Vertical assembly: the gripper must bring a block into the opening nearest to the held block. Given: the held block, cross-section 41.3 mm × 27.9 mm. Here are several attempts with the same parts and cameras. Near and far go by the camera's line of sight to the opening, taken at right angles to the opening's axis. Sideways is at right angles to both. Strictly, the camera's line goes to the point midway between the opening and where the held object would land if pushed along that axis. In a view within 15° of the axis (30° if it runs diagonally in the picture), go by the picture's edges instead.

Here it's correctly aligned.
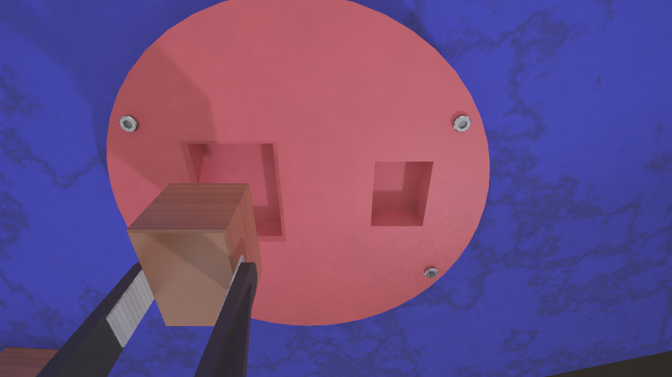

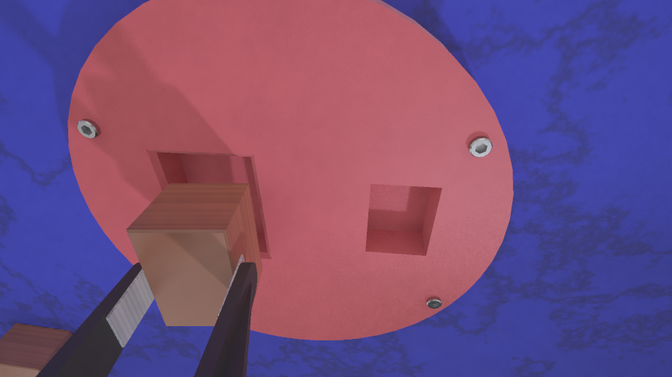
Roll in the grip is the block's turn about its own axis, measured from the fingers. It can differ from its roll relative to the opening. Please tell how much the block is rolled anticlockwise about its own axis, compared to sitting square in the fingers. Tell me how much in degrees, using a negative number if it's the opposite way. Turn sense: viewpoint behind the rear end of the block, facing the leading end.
0

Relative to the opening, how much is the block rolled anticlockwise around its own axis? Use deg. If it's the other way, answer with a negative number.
0

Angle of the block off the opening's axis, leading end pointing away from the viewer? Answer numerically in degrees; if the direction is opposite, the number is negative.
7
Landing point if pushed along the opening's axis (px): (228, 215)
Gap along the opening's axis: 8 mm

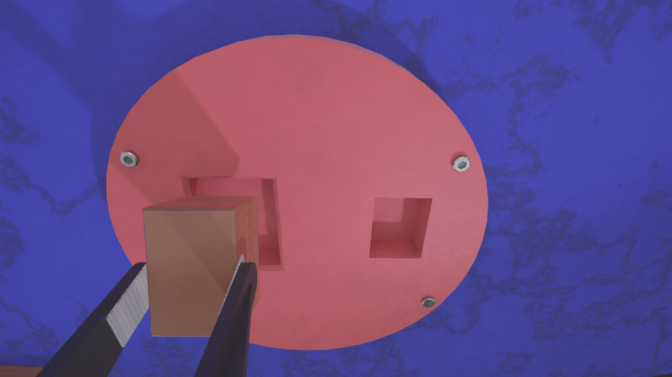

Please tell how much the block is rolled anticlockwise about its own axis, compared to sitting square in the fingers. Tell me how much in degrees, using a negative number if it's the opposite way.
0

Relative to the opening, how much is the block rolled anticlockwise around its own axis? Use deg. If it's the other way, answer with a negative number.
1

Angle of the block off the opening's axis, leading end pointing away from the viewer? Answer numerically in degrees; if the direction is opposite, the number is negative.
21
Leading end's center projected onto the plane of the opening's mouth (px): (236, 219)
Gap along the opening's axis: 19 mm

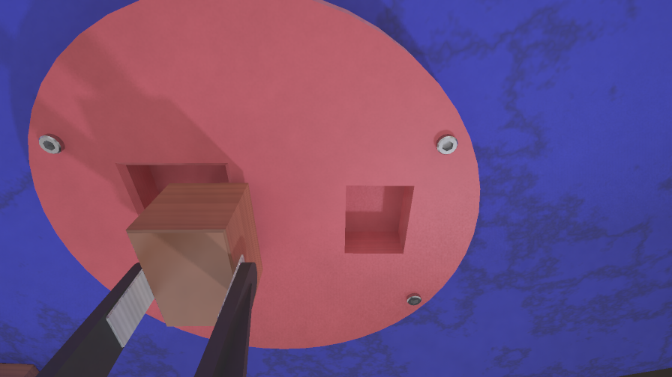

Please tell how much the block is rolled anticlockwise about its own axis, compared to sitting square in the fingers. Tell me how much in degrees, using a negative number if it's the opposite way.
0

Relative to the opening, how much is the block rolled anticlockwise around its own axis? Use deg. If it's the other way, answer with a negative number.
0

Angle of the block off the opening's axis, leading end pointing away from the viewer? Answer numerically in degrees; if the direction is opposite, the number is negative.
3
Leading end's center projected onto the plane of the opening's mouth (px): (223, 222)
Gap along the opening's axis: 4 mm

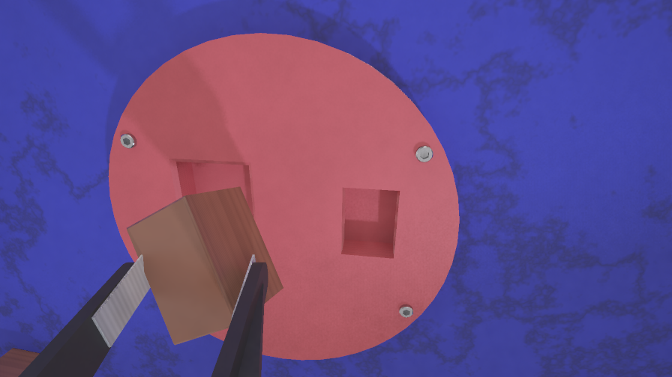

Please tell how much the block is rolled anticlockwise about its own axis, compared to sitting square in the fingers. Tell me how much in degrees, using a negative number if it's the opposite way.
25

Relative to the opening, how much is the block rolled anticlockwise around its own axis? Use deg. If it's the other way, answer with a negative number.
29

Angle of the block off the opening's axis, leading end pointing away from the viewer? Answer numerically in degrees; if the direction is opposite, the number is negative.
1
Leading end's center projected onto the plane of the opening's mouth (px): (261, 216)
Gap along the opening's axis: 29 mm
